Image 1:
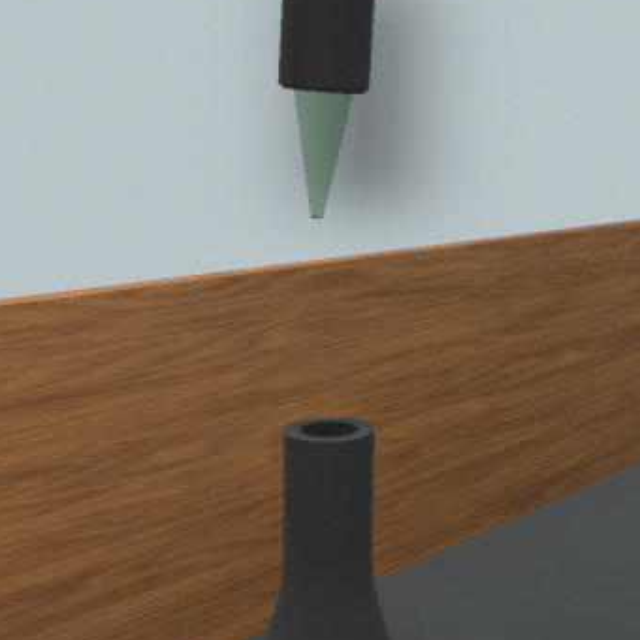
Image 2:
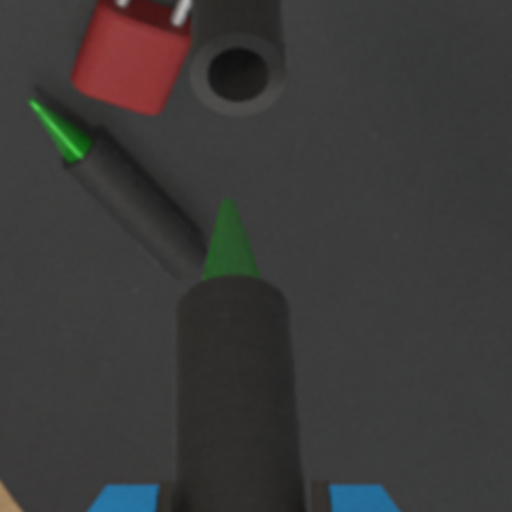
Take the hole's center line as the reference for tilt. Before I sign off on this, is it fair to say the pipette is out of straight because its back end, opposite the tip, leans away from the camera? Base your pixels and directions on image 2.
Yes
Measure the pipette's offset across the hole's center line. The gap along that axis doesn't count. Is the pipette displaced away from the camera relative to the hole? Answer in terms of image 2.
No
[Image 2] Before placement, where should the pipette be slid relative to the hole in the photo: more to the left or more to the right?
It should be slid more to the right.
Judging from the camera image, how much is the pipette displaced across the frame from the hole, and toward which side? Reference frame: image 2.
2.1 mm toward the left
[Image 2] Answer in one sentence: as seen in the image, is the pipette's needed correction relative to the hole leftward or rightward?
Its needed correction is rightward.
